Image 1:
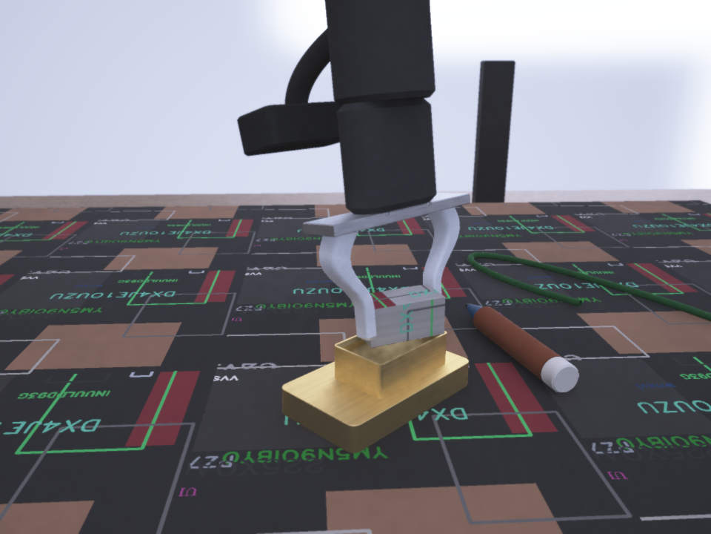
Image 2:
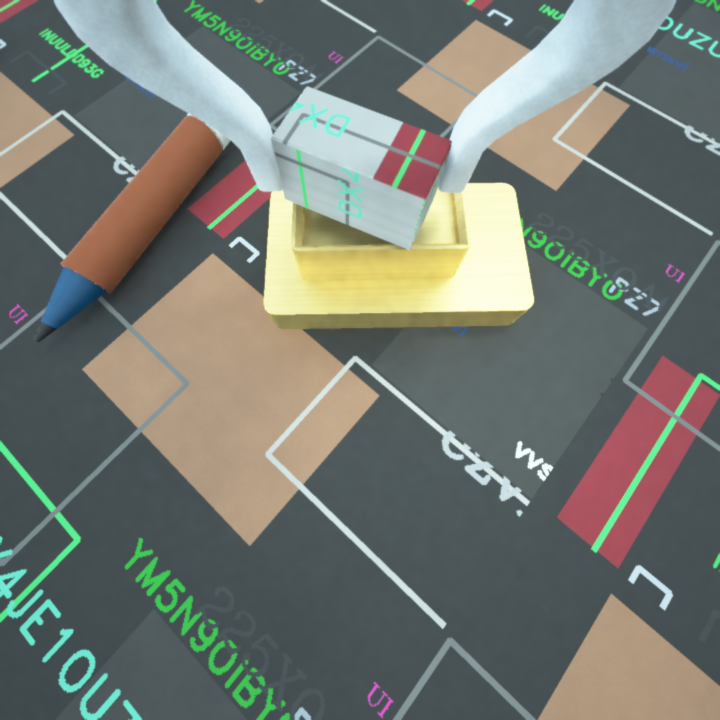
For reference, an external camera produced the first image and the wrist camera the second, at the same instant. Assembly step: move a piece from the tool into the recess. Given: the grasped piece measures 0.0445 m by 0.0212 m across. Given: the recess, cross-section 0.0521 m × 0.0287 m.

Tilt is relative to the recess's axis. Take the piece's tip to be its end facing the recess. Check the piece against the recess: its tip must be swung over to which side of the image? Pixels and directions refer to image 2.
Right
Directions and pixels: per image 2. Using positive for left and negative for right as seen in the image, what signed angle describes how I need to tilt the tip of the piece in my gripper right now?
-2°
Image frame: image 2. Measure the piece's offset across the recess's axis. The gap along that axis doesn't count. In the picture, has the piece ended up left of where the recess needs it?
Yes
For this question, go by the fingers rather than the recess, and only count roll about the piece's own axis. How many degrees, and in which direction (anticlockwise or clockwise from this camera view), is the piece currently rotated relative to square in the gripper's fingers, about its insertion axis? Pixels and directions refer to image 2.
24°, clockwise
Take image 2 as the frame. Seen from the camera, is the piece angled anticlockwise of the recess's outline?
No
